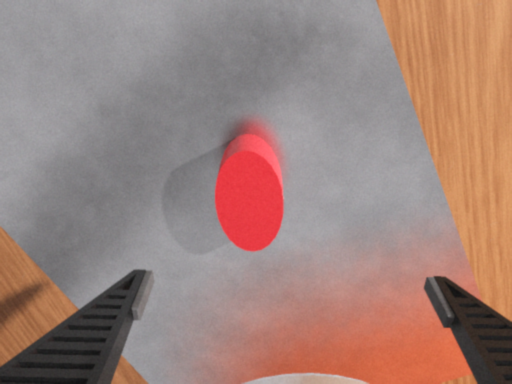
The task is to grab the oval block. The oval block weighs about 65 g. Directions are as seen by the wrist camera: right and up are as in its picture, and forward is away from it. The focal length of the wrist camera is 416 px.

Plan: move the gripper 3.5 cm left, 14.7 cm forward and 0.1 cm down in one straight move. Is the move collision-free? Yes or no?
Yes

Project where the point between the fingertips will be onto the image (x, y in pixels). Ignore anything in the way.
(220, 236)

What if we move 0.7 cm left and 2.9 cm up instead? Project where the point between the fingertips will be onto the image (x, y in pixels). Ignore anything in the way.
(268, 192)

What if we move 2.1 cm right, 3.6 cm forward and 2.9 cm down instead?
(333, 331)

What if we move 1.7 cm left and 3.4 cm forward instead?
(240, 261)

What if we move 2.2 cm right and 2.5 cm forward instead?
(338, 265)
